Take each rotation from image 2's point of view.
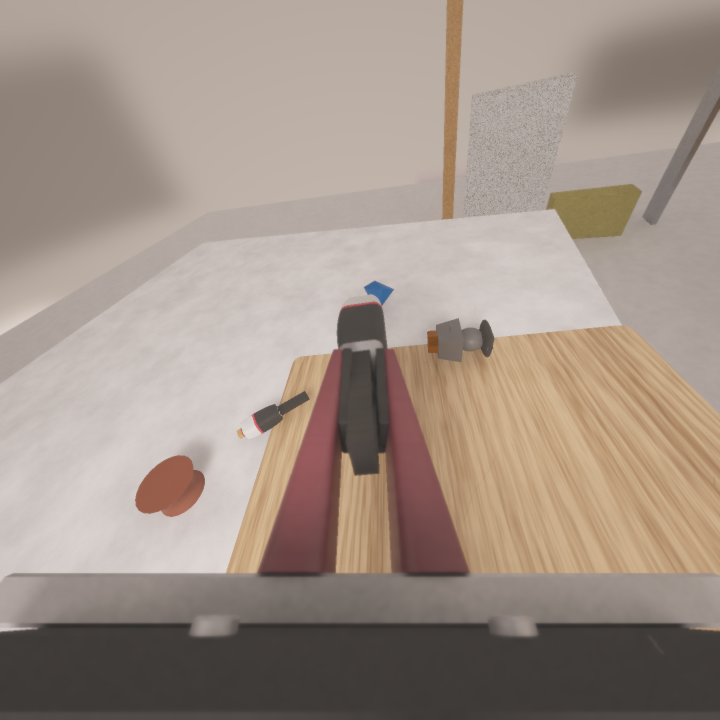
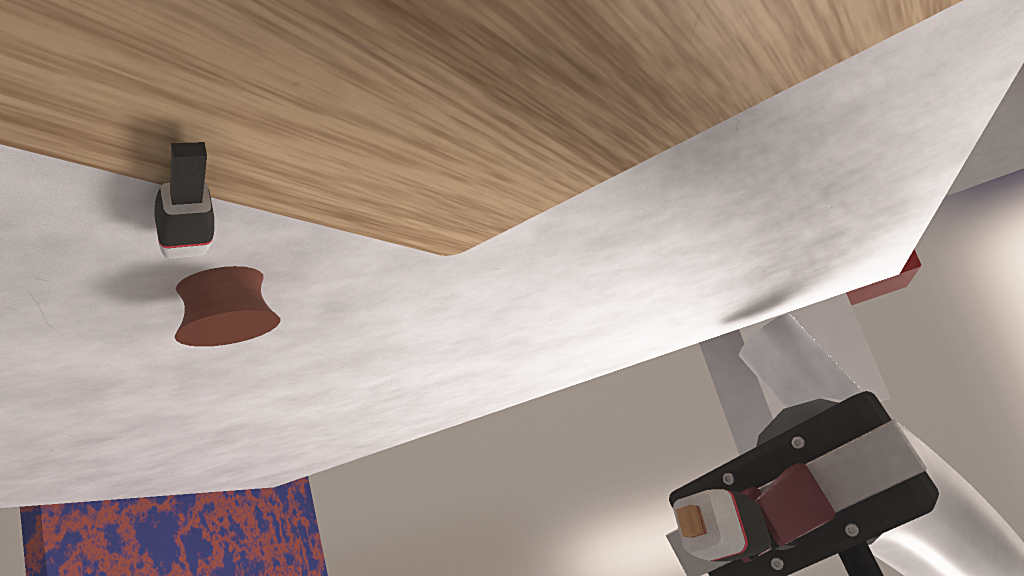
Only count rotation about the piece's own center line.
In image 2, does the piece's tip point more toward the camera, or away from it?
toward
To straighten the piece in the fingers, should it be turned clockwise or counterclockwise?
counterclockwise
